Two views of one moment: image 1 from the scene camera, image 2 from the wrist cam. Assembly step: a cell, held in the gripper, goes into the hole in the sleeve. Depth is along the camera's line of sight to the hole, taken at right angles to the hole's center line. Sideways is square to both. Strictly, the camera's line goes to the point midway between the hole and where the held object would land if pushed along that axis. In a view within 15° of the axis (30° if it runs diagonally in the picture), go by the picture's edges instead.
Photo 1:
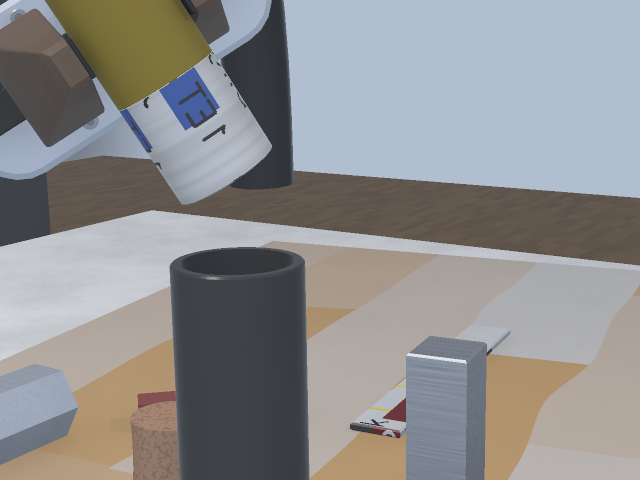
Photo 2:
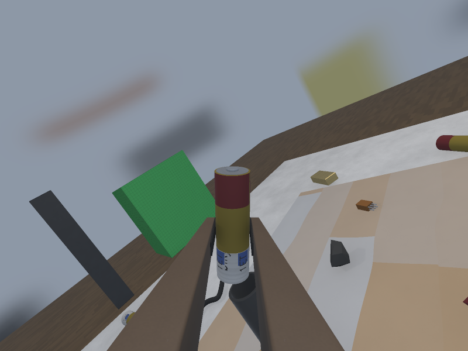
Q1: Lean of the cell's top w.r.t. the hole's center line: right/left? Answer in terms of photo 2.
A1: right
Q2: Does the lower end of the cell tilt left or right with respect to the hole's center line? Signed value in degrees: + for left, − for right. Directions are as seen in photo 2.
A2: 28
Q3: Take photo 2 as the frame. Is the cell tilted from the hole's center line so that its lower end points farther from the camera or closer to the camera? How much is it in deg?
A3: farther, 14°
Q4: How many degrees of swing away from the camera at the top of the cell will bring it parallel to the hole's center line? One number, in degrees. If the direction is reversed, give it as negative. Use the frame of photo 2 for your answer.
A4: 14
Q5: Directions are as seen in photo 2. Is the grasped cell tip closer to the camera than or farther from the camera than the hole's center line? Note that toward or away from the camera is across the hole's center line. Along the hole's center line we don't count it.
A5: closer
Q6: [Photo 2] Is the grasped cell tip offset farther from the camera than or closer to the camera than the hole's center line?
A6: closer
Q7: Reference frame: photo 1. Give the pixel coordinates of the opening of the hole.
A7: (237, 261)
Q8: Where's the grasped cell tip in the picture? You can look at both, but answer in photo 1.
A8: (227, 175)
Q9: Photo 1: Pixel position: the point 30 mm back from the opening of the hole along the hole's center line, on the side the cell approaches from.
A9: (232, 104)
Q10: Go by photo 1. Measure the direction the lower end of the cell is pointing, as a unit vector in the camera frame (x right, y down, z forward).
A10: [0.52, 0.81, 0.27]
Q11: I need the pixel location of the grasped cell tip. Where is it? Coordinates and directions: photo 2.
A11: (233, 273)
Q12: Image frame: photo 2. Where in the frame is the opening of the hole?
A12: (244, 285)
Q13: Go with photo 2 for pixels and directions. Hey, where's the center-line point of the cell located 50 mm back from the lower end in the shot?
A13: (232, 202)
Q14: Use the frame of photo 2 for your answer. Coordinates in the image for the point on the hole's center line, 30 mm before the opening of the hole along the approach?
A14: (221, 251)
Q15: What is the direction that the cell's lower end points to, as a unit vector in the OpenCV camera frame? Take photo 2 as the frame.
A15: [0.00, 0.96, 0.27]
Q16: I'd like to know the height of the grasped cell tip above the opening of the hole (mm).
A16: 15.8 mm
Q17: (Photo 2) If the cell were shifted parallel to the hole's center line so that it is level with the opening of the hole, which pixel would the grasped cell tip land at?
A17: (245, 291)
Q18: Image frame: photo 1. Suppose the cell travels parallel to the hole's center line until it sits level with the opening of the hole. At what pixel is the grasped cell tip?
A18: (230, 254)
